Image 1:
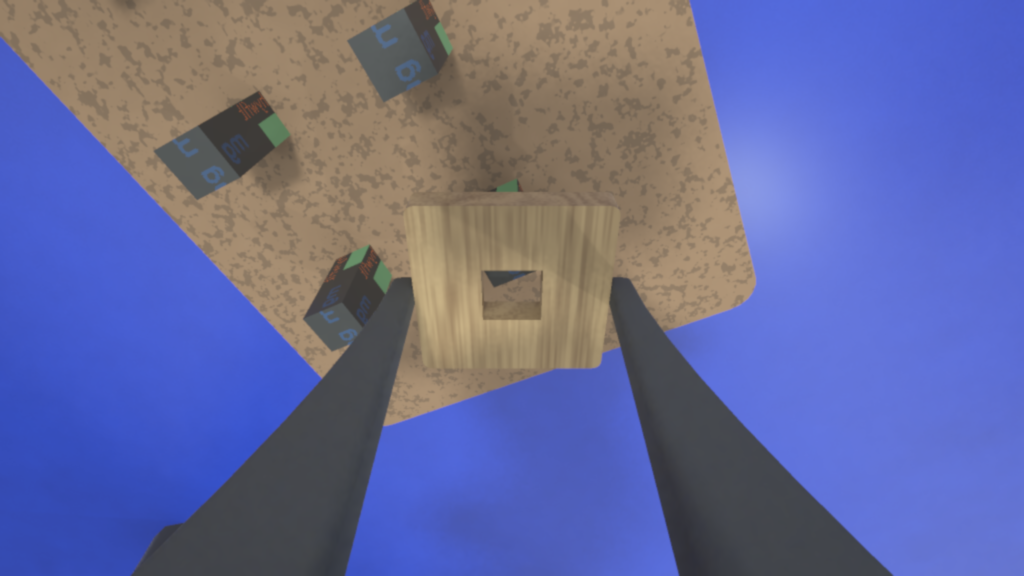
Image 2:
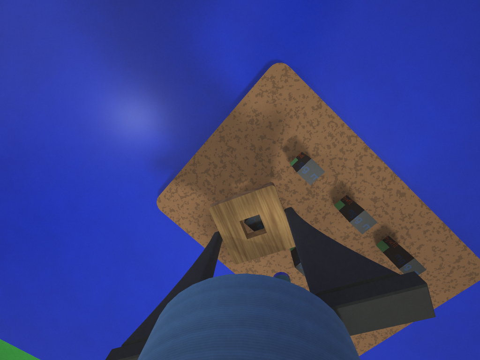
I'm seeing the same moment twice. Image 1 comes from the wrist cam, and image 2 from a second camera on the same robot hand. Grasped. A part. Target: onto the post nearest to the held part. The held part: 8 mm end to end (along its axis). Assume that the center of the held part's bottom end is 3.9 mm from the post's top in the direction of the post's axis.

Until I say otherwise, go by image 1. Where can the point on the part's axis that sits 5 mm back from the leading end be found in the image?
x=511, y=289
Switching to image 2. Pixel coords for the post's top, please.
x=256, y=222
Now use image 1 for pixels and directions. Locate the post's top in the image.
x=505, y=259
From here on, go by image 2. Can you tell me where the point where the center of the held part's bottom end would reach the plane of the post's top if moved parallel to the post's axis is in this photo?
x=253, y=219
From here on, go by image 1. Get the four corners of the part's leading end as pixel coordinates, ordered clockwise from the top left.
x=408, y=191, x=615, y=191, x=596, y=348, x=427, y=348
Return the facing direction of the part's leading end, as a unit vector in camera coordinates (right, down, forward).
[0.00, -0.56, 0.83]
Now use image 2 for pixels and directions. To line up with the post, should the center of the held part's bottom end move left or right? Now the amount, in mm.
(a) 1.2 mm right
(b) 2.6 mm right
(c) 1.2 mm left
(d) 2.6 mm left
b
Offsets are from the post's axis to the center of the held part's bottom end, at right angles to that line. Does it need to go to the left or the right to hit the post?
right
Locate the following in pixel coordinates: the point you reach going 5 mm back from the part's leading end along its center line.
x=253, y=225
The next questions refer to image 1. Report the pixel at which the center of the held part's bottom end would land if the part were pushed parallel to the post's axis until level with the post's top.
x=511, y=269
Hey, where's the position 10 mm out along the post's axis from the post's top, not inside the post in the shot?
x=505, y=281
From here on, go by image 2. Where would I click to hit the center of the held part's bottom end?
x=253, y=221
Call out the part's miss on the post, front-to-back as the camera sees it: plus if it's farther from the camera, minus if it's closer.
-2.3 mm
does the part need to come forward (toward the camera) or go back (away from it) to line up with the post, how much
back, 2.3 mm
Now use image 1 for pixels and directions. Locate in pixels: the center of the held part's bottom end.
x=511, y=278
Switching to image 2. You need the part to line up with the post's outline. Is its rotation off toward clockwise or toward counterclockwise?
It's off toward clockwise.
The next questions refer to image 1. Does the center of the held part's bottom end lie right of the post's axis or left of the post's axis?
Right
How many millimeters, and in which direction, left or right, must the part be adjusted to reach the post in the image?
1.6 mm, left
